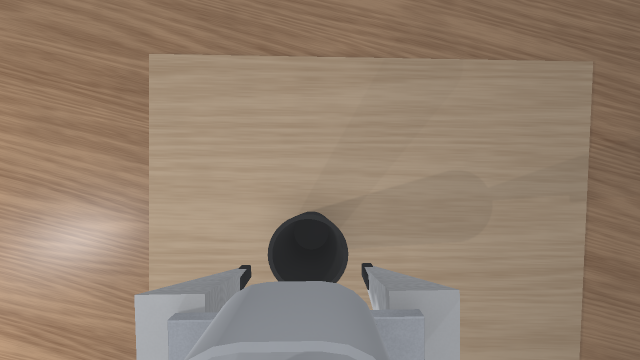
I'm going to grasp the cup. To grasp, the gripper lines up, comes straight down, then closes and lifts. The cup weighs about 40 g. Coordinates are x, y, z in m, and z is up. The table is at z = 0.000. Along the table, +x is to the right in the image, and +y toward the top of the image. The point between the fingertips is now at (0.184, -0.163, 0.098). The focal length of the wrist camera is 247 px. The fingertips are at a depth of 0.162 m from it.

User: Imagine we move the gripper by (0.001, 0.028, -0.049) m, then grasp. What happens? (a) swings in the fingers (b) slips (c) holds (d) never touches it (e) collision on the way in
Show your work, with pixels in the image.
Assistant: Open fingertips: (268, 215) and (353, 213)
Their height above the table: 0.049 m
Way in: clear.
The fingers overlap it by 0.025 m from their tips.
They meet a corner or a slope.
That's too steep for friction to hold.
Answer: b

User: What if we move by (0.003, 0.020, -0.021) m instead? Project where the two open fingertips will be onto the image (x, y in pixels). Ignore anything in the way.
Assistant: (263, 233) and (360, 231)

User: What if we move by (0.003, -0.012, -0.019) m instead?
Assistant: (262, 276) and (360, 275)

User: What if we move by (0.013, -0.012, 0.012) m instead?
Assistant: (266, 298) and (385, 297)

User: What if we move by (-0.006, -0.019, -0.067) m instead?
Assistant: (265, 263) and (343, 262)

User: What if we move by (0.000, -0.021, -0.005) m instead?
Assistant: (253, 298) and (359, 296)

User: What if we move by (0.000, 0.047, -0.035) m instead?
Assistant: (263, 195) and (354, 193)

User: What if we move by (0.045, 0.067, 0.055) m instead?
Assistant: (319, 166) and (488, 164)

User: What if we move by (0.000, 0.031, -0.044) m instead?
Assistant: (265, 213) and (352, 212)
